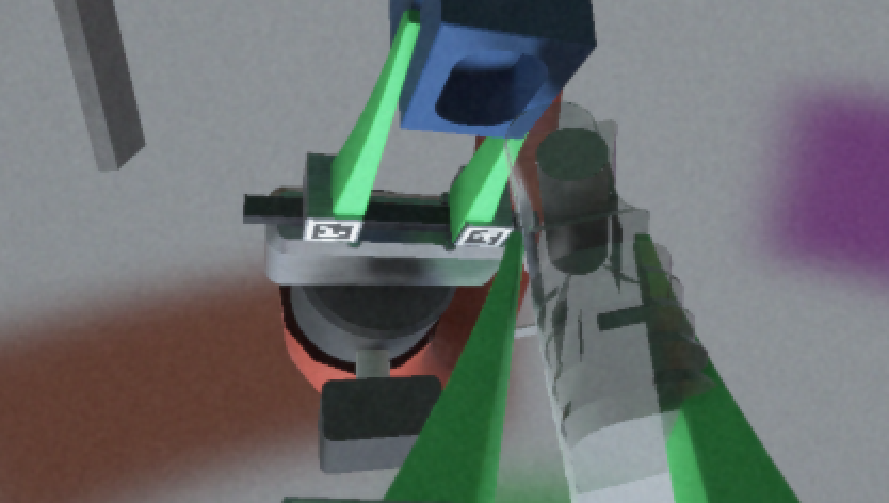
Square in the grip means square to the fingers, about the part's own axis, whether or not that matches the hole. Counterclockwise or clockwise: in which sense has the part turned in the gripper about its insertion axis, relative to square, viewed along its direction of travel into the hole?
Counterclockwise

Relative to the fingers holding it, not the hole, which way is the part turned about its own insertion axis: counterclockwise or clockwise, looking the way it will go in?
Counterclockwise

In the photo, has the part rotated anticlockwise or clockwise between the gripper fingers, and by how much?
It has rotated 4° anticlockwise between the fingers.

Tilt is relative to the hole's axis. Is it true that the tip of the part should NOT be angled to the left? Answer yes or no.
yes

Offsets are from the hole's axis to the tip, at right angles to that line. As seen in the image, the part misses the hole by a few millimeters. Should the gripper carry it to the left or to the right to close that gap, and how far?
To the left, 12.6 mm

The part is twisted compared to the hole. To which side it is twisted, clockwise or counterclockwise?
Counterclockwise

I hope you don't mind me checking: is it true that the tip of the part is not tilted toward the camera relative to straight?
Yes
